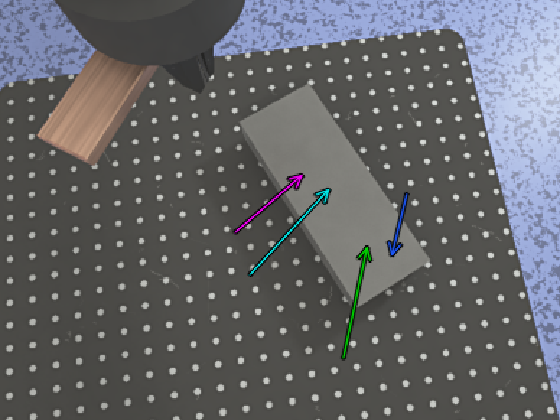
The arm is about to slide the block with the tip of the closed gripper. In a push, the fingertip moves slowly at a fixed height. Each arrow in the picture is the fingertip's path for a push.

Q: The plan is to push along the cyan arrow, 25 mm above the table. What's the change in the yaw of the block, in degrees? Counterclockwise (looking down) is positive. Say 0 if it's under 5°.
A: 0
